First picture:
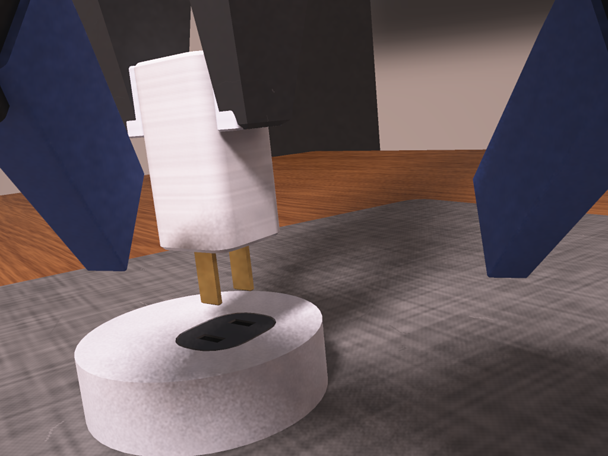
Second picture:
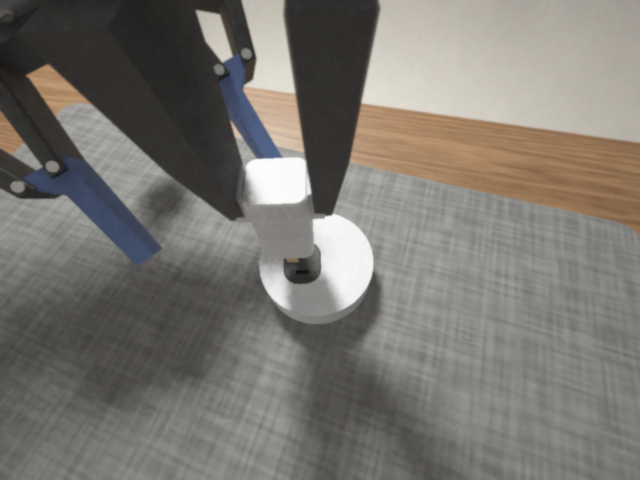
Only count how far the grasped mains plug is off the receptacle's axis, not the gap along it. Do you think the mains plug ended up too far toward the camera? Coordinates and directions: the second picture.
No

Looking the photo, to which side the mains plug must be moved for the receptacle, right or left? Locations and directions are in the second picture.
Right
